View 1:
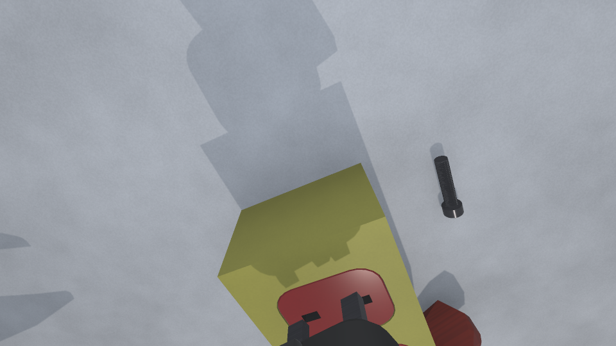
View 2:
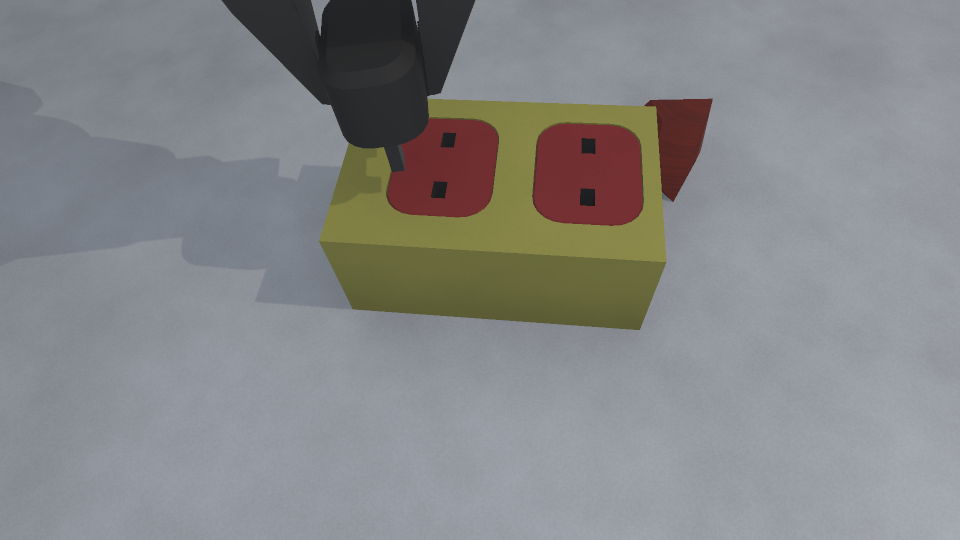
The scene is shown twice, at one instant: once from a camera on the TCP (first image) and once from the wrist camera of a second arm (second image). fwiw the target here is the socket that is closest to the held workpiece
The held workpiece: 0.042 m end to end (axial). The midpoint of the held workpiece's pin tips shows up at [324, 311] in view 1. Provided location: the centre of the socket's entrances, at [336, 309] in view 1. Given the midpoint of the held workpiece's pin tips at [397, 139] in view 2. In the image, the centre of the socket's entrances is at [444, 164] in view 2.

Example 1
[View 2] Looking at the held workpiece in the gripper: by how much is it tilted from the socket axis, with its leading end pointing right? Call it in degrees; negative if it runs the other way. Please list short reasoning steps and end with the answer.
Leading end at [397, 139]
30 mm back along its center line: [375, 62]
If it were straight, that would be at [379, 62]
The difference has a component of 4.0 px left
At about 3.62 px/mm, that's 4.0 / 3.62 = 1.1 mm
Its rear end leans asin(1.1 / 30) = 2° that way, so its leading end points right
=> 2

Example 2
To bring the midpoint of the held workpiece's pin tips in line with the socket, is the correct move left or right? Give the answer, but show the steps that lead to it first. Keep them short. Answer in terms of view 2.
Leading end at [397, 139], socket at [444, 164]
Gap along the axis ≈ 11.0 mm
Pushed straight in, it lands at [403, 162]
Its miss has a component of 39.9 px left
Scale that way ≈ 2.99 px/mm
Offset = 39.9 / 2.99 = 13.3 mm
=> Right

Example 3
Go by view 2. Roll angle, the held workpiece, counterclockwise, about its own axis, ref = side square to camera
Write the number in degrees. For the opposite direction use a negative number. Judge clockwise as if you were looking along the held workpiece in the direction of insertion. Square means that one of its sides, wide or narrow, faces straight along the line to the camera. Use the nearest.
-10

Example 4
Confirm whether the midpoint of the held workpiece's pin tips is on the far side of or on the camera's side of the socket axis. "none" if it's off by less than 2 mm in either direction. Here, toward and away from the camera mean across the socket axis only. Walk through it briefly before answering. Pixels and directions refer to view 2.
View 2: leading end at [397, 139], socket at [444, 164]
View 1: leading end at [324, 311], socket at [336, 309]
Let g be the gap along the axis, d the offset away from view 2's camera, and s the offset to the right in view 2
s ≈ -13.3 mm
In view 2 it looks 9.8 mm out along the axis: 0.68 g + 0.74 d + 0.04 s = 9.8
In view 1 it looks 0.5 mm out along the axis: 0.79 g - 0.35 d + 0.51 s = 0.5
Solving: g = 10.9 mm, d = 3.9 mm
=> Far side

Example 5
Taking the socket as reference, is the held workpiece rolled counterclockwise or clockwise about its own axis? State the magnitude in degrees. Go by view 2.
12° counterclockwise

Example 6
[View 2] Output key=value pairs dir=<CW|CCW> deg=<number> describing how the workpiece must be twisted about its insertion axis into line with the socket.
dir=CW deg=12
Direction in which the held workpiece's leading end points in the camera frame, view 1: [0.01, -0.40, 0.92]
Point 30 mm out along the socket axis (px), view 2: [433, 94]
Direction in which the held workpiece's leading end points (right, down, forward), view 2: [0.09, 0.53, 0.84]
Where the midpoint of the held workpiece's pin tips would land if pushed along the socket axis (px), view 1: [322, 286]
